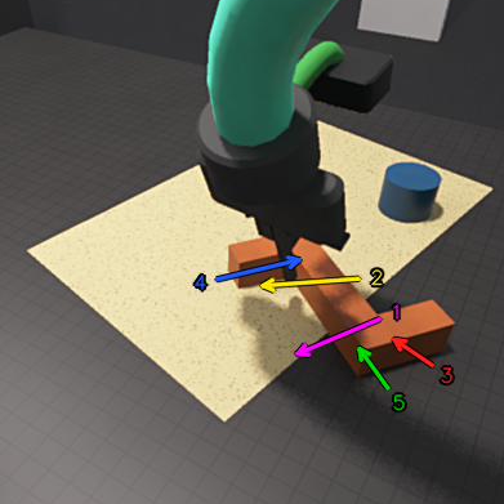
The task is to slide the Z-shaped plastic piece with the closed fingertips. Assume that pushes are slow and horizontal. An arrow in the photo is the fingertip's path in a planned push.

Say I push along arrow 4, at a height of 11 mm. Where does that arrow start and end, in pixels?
From (217, 279) to (299, 260)

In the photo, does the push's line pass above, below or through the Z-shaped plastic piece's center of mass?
Above it

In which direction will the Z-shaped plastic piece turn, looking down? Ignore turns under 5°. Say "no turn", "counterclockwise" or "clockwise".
clockwise
